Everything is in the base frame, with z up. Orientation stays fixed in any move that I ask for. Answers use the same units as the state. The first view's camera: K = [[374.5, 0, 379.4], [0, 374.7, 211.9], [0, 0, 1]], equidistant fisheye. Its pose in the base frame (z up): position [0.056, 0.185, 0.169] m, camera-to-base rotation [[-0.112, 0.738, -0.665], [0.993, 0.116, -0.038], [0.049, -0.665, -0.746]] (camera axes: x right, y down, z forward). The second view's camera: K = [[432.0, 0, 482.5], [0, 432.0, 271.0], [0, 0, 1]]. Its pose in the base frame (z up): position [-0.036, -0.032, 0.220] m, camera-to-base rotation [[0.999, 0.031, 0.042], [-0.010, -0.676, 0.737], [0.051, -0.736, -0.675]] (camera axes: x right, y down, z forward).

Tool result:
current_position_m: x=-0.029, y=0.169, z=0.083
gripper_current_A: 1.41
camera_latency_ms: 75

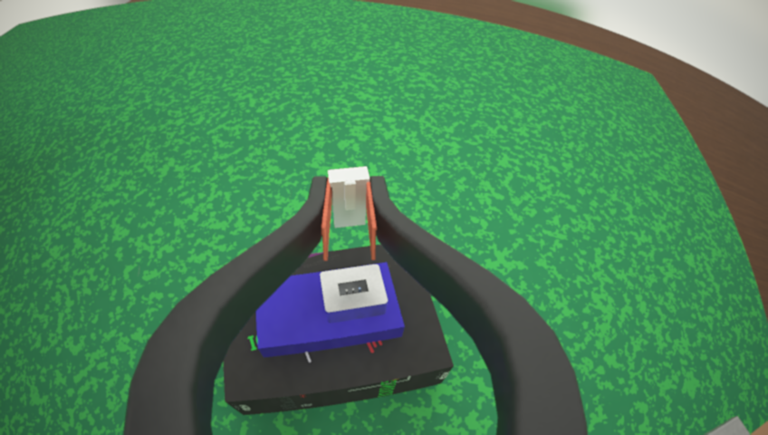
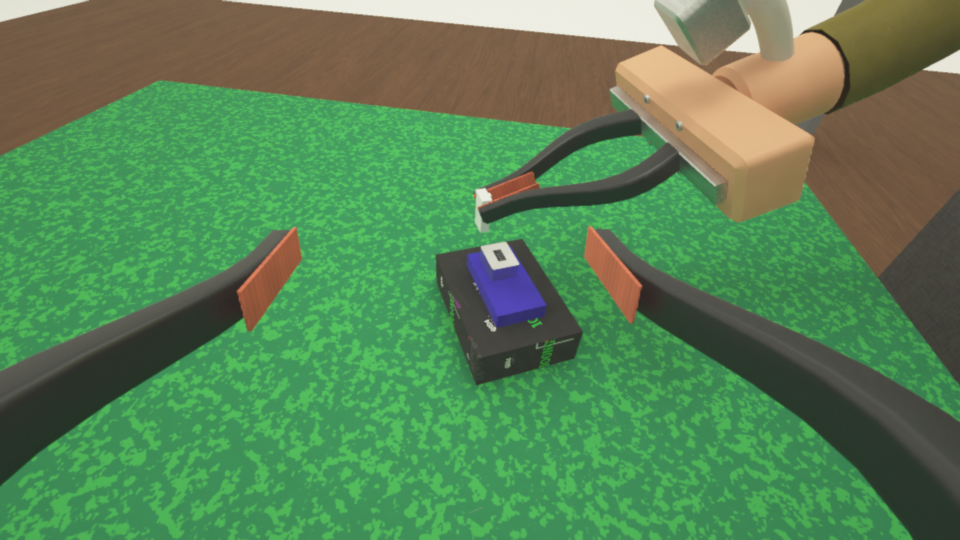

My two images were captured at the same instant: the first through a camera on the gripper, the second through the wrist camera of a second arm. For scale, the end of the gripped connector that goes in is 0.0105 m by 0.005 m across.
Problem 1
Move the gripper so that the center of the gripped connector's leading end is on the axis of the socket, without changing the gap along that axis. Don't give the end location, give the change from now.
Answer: x=0.012, y=0.003, z=0.000
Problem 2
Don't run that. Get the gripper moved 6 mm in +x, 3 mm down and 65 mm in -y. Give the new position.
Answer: x=-0.023, y=0.104, z=0.080
